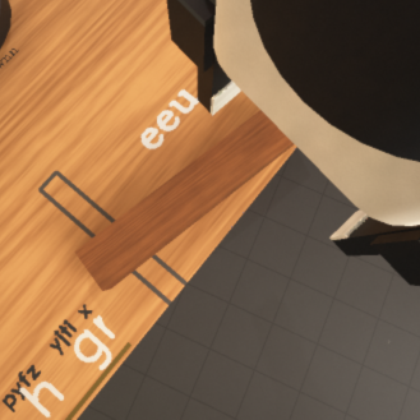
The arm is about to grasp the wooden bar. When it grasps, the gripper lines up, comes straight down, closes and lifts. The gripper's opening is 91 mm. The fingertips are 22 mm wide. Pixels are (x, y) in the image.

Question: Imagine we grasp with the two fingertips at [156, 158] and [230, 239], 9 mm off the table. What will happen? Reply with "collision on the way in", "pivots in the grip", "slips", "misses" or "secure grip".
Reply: secure grip
